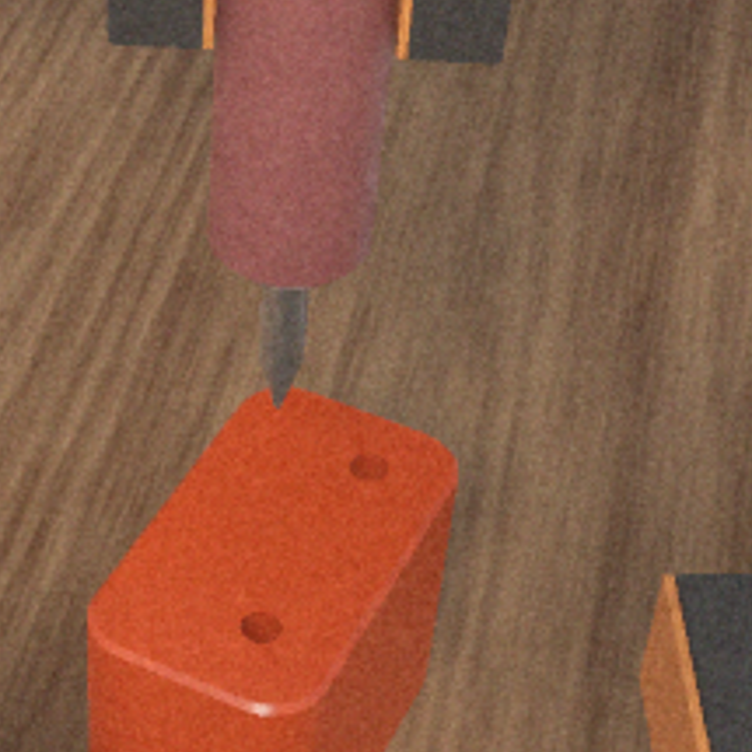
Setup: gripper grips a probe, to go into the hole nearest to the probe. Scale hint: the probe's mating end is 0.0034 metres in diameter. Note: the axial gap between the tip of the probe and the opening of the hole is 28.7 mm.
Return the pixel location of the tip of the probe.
(277, 406)

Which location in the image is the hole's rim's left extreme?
(240, 625)

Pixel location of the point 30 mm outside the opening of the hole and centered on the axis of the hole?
(280, 368)

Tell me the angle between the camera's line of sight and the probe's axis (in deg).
46.8 degrees

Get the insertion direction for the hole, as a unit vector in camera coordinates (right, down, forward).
[-0.03, 0.70, 0.71]

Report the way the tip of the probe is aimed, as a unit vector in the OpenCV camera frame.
[-0.03, 0.70, 0.72]

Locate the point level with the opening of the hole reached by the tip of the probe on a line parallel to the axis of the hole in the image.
(259, 653)

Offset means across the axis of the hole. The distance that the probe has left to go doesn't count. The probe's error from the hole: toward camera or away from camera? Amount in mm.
Toward camera, 3 mm.

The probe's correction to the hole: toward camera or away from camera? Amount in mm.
Away from camera, 3 mm.

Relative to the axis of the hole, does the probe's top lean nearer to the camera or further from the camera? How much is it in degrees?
Nearer, 0.5 degrees

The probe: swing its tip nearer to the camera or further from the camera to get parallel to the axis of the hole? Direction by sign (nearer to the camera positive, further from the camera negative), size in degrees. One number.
+0.5
